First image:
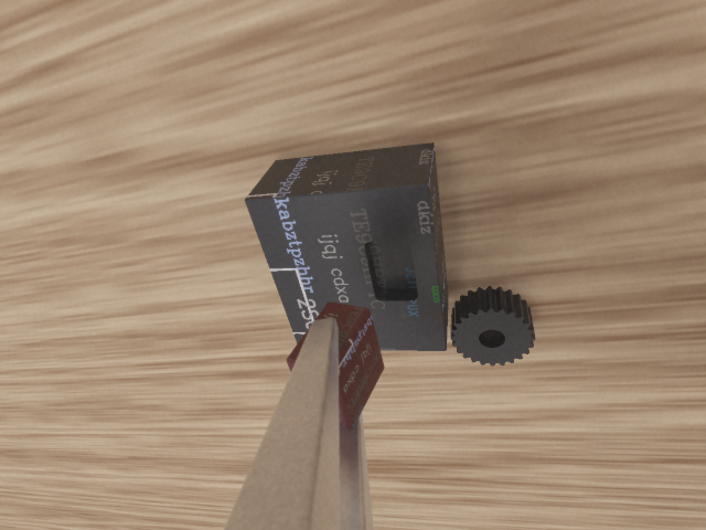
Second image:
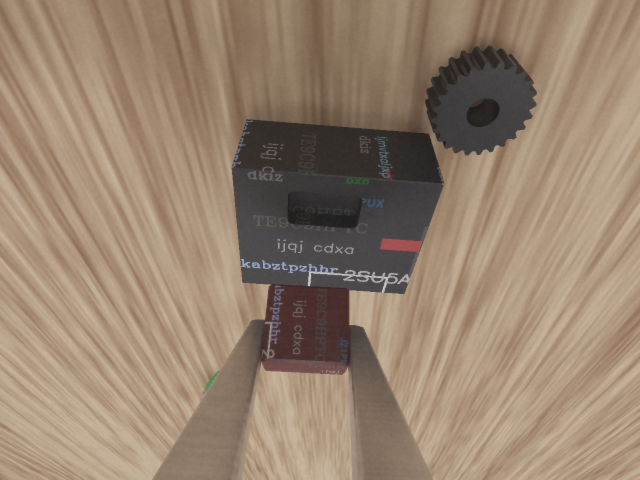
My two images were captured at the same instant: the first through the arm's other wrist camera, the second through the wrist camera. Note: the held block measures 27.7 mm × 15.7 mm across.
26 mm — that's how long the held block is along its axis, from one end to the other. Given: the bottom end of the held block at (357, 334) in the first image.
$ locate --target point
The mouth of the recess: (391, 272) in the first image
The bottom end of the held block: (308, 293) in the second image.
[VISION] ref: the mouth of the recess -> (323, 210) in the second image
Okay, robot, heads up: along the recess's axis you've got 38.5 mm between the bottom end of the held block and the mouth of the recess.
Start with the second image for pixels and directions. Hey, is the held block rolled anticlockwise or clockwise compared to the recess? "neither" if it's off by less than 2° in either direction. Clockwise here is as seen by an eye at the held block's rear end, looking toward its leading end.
neither

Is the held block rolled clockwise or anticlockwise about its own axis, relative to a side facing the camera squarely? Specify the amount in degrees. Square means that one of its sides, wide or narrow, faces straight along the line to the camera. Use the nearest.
0°

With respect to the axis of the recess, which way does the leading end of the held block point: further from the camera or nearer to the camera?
nearer

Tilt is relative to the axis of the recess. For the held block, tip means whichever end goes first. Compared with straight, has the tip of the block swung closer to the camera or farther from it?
closer

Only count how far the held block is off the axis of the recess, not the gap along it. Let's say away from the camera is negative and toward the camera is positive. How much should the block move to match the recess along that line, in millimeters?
+6 mm

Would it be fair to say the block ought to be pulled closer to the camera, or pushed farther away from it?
pulled
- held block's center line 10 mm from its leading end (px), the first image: (343, 357)
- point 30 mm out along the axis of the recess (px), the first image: (381, 325)
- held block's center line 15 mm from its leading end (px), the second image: (306, 335)
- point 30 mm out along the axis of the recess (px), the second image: (322, 265)
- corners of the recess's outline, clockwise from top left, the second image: (288, 190), (363, 196), (357, 228), (287, 223)
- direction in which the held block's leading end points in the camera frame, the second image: [0.04, -0.86, 0.51]
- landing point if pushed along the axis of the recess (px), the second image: (313, 220)
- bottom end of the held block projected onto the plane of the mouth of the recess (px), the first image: (375, 264)

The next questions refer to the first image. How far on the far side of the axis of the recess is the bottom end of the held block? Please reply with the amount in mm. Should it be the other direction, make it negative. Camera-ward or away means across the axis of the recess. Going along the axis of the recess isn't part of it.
-2

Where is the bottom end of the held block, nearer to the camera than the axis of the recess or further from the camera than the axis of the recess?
nearer
